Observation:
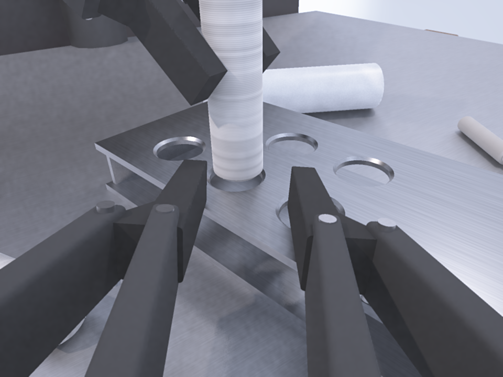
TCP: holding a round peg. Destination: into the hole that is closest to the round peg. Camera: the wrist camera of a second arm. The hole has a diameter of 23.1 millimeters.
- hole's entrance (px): [235, 175]
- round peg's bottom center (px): [238, 170]
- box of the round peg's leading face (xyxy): [217, 160, 258, 181]
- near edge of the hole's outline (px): [236, 189]
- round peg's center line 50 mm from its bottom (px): [233, 51]
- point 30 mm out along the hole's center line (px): [232, 109]
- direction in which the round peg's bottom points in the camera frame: [0.03, 0.84, 0.55]
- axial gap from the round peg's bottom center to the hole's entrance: 1 mm
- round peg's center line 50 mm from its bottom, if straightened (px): [233, 51]
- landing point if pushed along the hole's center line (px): [238, 173]
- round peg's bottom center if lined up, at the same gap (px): [235, 172]
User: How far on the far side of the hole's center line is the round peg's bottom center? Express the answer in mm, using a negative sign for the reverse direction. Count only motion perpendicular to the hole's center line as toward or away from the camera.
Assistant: 1
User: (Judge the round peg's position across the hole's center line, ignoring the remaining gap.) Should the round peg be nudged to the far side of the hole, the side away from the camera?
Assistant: No
